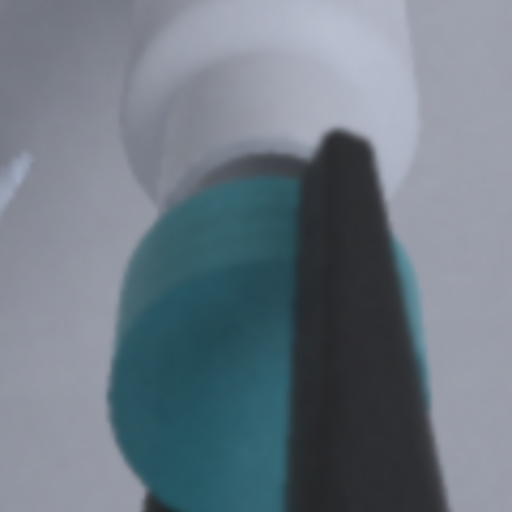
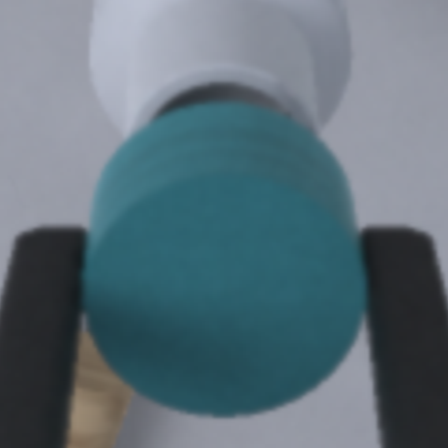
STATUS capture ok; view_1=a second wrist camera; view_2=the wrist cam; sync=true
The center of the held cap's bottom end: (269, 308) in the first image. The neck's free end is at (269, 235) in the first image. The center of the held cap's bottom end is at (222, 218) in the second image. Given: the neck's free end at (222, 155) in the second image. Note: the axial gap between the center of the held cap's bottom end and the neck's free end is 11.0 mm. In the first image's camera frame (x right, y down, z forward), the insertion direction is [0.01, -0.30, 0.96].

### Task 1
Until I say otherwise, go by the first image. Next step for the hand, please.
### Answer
It's lined up and straight, so slide it straight on.
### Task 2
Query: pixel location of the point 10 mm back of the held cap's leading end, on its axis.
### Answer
(268, 384)
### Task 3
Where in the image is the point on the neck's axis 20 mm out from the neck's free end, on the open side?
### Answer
(269, 376)
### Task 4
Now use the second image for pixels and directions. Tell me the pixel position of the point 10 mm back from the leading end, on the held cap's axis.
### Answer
(224, 283)
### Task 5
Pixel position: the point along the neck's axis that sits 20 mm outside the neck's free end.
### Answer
(223, 276)
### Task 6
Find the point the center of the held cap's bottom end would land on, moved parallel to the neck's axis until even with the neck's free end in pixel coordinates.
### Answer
(221, 155)
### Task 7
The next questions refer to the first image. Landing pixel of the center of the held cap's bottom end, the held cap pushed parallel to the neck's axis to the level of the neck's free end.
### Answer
(269, 235)
